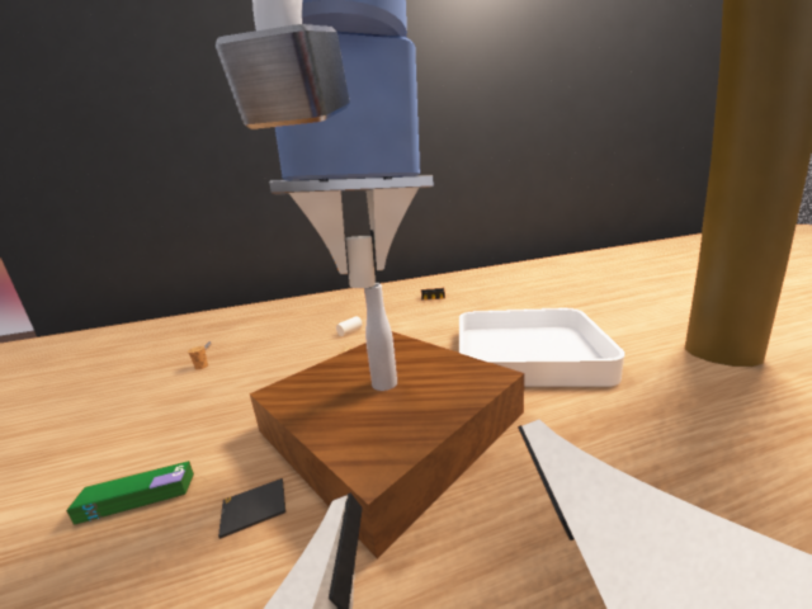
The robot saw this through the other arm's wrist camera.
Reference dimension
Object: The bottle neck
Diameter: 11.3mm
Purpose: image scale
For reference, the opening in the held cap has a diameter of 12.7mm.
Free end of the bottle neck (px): [372, 285]
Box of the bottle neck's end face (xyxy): [363, 283, 381, 288]
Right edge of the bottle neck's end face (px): [381, 284]
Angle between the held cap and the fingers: 0 degrees
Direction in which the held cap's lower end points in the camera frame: [0.05, 0.95, 0.30]
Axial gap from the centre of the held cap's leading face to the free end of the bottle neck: 1.8 mm
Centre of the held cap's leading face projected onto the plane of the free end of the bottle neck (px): [363, 288]
